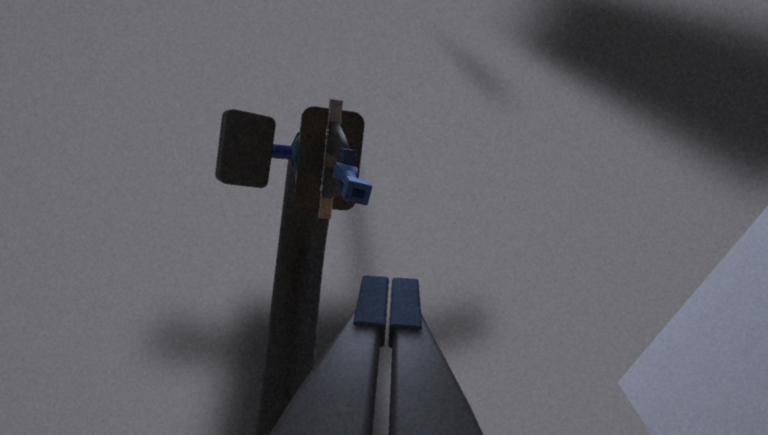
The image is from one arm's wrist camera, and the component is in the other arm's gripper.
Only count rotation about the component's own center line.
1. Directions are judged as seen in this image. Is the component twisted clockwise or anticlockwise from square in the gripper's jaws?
clockwise
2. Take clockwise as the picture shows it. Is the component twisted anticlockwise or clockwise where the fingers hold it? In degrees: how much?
8° clockwise
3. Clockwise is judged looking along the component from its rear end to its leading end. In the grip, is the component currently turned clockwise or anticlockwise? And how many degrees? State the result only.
8° anticlockwise
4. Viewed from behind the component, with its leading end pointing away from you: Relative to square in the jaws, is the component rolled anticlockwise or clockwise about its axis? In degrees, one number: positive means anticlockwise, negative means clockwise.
8
